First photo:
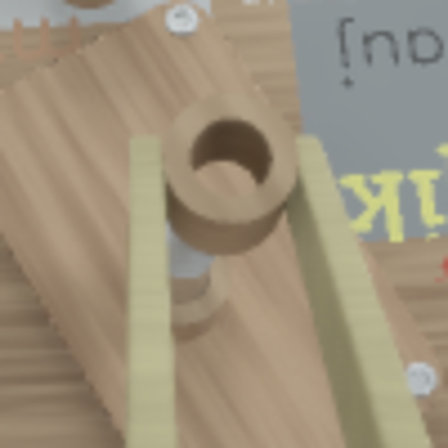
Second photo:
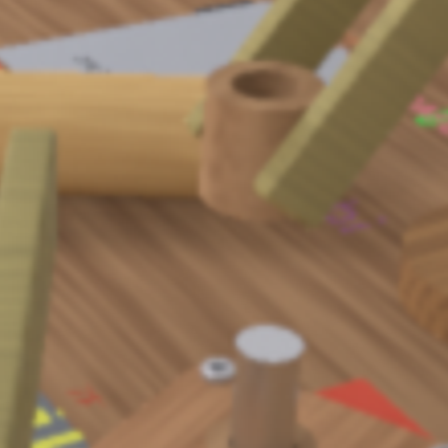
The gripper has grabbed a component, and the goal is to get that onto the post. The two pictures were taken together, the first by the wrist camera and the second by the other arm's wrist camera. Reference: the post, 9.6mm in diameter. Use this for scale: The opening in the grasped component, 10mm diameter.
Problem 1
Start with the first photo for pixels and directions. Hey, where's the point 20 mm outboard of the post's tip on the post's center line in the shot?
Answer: (190, 210)
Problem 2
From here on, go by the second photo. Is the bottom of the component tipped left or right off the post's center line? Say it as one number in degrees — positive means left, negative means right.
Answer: 0
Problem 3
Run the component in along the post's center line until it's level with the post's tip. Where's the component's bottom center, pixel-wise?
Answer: (248, 331)
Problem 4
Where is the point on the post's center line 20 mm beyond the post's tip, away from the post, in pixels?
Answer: (279, 221)
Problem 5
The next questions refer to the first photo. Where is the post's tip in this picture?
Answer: (184, 247)
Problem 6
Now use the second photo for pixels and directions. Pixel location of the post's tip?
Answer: (269, 343)
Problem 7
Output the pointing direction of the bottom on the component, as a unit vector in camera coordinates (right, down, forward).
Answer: [-0.05, 0.91, 0.42]
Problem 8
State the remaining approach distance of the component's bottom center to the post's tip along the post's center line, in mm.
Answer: 22.3 mm
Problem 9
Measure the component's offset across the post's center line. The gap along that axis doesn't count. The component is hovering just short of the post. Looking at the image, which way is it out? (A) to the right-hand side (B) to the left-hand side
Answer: B
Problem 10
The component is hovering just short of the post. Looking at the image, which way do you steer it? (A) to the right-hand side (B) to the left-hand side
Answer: A
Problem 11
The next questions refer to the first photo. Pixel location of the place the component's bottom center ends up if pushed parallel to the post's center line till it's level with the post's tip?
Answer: (212, 238)
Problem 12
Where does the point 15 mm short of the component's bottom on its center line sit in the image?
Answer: (230, 162)
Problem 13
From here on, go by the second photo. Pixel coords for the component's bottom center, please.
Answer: (258, 195)
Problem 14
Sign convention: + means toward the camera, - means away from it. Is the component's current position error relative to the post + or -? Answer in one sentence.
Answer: The error is -.
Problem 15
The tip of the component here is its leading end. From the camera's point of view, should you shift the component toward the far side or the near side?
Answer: The near side
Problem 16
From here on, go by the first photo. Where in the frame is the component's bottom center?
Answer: (222, 196)
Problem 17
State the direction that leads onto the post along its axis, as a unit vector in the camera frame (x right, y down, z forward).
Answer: [-0.01, 0.34, 0.94]
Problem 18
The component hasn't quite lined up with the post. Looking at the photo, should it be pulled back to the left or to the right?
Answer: It should be pulled back to the left.
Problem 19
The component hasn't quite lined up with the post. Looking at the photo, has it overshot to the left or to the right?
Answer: It has overshot to the right.
